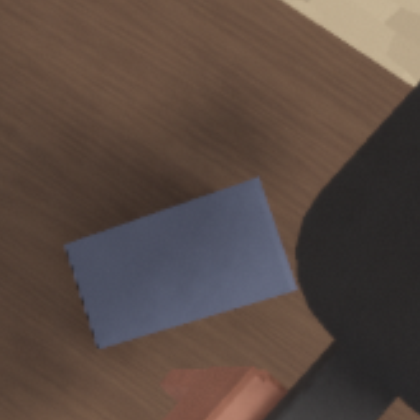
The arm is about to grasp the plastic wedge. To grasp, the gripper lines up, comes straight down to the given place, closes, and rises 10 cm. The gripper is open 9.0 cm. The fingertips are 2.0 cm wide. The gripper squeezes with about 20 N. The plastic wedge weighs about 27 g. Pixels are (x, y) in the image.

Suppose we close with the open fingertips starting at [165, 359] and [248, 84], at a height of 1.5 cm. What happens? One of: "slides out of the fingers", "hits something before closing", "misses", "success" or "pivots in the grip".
slides out of the fingers
